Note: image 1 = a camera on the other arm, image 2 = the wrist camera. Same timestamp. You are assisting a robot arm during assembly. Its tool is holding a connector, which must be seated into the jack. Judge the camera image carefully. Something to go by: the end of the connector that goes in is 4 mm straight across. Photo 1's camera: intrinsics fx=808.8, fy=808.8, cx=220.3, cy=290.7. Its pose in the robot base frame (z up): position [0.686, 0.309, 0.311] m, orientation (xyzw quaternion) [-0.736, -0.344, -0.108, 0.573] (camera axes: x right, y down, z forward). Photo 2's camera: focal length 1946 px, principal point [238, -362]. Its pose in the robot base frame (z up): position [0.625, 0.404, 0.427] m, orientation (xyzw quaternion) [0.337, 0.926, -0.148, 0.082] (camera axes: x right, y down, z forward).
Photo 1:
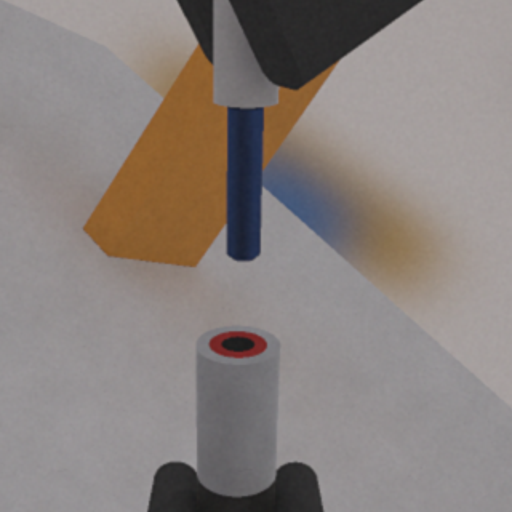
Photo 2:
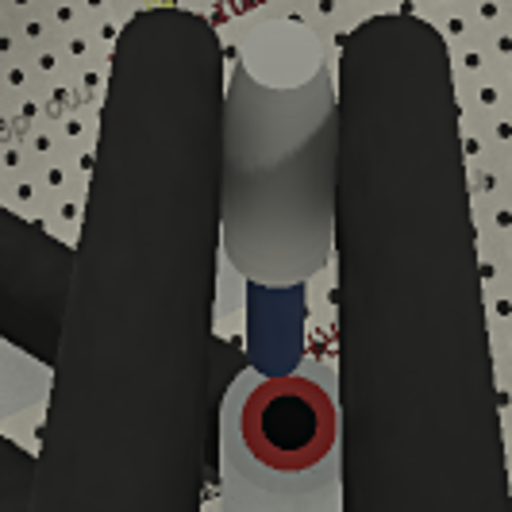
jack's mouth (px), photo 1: [238, 344]
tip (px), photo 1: [243, 257]
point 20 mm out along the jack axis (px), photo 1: [240, 187]
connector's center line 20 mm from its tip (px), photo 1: [246, 82]
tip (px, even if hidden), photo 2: [274, 353]
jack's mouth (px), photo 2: [289, 422]
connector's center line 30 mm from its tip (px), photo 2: [279, 140]
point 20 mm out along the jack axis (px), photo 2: [293, 305]
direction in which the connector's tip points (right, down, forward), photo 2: [0.00, 0.69, 0.73]
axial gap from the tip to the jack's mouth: 12 mm
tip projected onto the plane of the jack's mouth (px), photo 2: [273, 420]
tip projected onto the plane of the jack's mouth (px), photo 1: [241, 348]
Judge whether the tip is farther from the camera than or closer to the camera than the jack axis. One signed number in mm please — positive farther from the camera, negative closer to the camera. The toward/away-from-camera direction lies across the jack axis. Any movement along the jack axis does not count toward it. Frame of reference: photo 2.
0
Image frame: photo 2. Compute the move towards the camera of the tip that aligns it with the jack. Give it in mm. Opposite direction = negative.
0
